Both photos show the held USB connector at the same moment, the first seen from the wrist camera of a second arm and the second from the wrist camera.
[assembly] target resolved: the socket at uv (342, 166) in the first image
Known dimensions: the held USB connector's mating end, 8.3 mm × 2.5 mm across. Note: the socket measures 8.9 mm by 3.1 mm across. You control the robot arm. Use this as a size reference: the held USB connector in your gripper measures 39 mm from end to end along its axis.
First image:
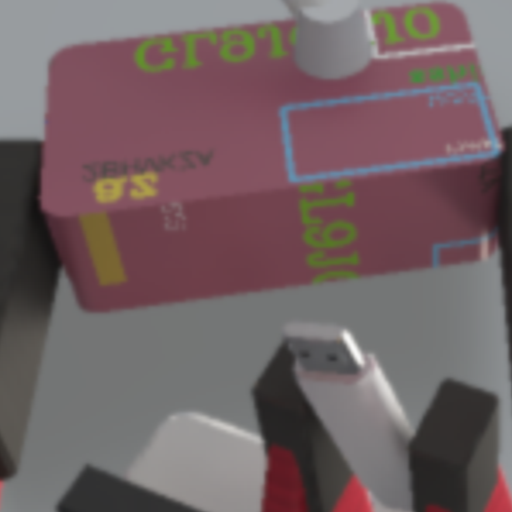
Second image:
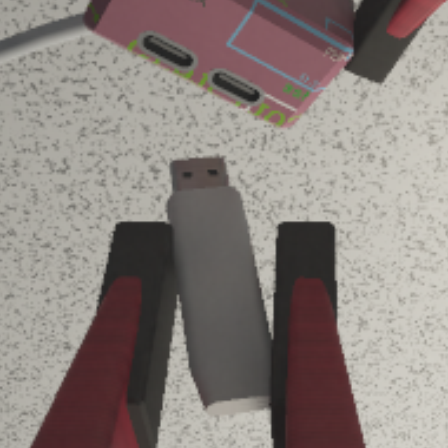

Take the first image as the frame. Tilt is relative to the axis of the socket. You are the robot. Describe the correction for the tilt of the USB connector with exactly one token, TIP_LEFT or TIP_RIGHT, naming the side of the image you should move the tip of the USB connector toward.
TIP_RIGHT
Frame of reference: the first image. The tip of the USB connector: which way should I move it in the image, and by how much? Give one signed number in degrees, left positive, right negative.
-15°
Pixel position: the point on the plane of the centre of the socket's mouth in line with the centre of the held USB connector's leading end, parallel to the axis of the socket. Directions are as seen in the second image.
(216, 61)
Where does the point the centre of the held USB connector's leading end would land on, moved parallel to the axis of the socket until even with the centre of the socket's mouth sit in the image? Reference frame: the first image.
(295, 193)
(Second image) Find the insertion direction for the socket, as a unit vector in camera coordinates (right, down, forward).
[0.07, -0.75, 0.65]
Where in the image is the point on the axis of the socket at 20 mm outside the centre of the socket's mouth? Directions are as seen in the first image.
(352, 284)
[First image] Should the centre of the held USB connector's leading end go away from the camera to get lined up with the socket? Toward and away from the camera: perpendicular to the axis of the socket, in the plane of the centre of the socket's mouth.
yes
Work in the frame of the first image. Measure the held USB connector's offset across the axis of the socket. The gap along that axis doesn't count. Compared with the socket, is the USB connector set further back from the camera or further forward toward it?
Further forward
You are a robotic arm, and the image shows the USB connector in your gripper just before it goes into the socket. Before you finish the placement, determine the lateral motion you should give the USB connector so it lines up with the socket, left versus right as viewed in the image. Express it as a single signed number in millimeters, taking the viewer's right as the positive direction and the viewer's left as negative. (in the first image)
+5.2 mm
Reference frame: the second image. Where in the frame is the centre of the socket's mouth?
(236, 87)
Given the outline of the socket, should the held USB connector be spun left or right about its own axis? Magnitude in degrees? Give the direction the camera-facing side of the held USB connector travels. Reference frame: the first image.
right, 27°
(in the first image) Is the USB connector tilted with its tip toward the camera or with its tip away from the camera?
It's tilted 3° with its tip away from the camera.
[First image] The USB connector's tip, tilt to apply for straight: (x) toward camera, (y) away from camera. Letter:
x
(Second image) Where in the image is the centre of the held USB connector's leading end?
(197, 162)
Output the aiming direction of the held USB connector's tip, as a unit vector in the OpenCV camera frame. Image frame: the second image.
[-0.19, -0.79, 0.58]
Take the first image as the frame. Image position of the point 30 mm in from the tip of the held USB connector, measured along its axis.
(389, 463)
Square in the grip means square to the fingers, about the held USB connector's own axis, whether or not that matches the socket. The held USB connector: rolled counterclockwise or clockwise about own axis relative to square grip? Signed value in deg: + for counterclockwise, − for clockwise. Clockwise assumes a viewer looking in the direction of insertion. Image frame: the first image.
-7
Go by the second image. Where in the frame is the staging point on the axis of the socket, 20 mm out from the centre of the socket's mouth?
(222, 170)
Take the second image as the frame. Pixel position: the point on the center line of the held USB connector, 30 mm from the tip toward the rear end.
(228, 338)
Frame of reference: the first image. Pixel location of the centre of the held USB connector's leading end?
(312, 331)
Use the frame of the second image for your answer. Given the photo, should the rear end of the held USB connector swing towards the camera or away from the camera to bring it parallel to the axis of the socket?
towards
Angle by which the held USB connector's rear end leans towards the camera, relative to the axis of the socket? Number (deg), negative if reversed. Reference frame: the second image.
-2
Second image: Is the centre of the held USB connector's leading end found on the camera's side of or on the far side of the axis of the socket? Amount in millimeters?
camera's side, 4.6 mm
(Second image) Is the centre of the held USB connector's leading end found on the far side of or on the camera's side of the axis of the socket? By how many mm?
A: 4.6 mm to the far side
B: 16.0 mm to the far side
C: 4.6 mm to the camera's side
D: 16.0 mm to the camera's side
C
